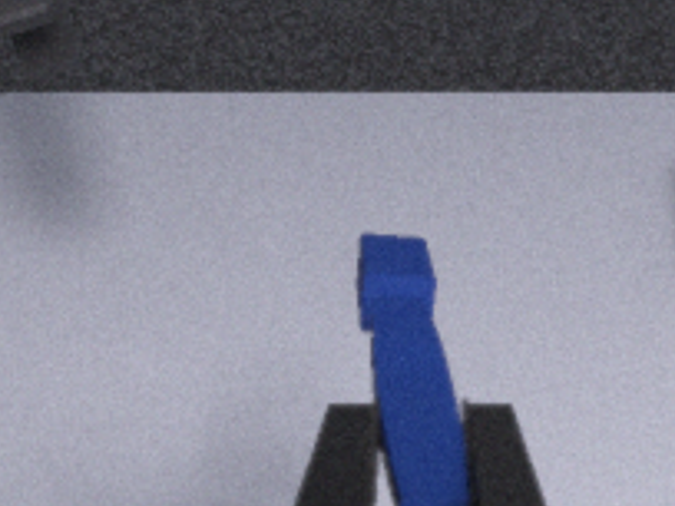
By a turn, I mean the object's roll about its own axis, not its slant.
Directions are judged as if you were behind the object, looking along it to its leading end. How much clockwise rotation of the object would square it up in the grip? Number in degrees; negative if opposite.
-6.1
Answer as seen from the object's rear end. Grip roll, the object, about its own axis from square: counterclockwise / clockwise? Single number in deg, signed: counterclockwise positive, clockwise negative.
-6.1
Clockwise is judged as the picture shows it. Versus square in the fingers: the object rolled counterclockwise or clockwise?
Clockwise
